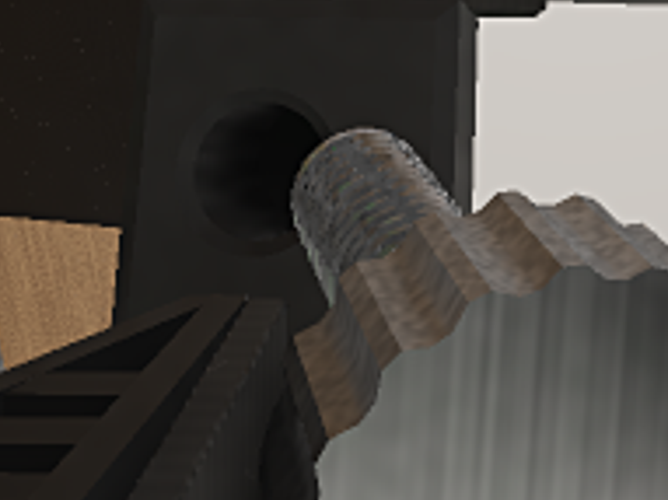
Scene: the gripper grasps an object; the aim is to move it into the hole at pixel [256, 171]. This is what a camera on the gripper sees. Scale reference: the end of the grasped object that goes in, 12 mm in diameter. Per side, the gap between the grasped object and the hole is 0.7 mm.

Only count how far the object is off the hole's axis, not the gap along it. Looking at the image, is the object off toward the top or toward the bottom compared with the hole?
It's off toward the bottom of the image.

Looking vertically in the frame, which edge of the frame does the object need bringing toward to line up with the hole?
The top edge

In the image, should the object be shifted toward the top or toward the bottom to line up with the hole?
Toward the top

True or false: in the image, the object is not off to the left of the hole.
True

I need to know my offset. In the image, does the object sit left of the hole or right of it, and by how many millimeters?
Right of it, 12.2 mm

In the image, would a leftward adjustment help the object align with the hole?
Yes

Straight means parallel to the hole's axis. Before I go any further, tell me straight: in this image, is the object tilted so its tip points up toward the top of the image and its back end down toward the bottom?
Yes

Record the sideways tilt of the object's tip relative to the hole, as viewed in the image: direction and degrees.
Left, 22°

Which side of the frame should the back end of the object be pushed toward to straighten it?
Left

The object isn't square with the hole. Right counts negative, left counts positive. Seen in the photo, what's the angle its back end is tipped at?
-22°
